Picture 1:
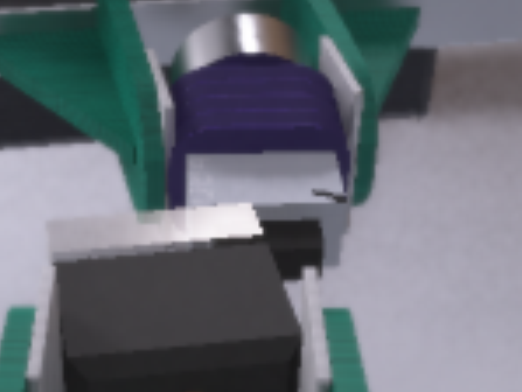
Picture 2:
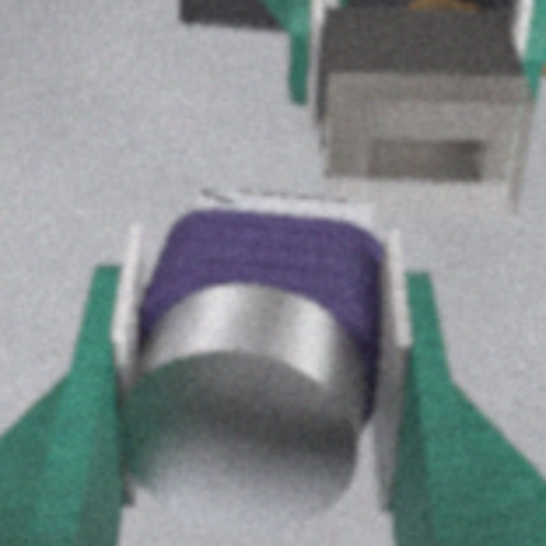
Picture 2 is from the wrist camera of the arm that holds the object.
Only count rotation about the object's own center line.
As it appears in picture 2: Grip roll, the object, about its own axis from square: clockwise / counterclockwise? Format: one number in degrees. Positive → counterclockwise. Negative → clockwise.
-1
